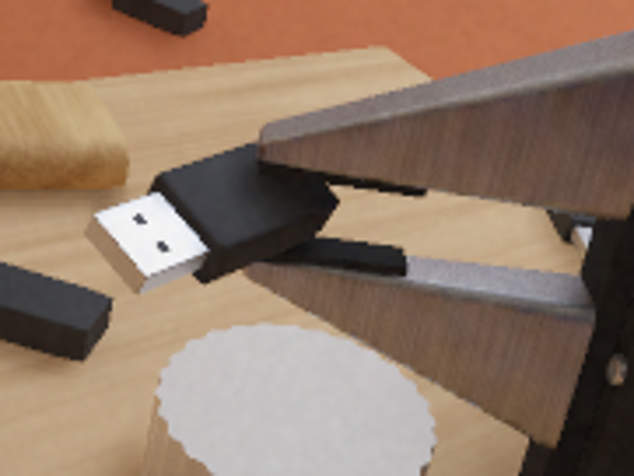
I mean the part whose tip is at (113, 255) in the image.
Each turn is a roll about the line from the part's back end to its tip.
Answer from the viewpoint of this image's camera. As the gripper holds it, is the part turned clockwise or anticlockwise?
clockwise

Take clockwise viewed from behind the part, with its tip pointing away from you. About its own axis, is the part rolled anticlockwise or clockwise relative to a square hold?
anticlockwise
